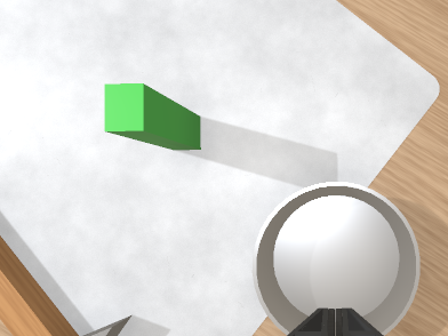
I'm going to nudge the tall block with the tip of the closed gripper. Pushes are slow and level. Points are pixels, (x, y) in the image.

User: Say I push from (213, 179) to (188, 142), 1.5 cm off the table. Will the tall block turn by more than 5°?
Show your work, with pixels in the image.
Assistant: In the image, it goes mostly up.
The center of mass is at (161, 122). Projected to the push's height, it's at (180, 130).
The push's line passes through the center of mass.
Pushing up, through the center of mass, slides it with almost no turn.
Answer: No.
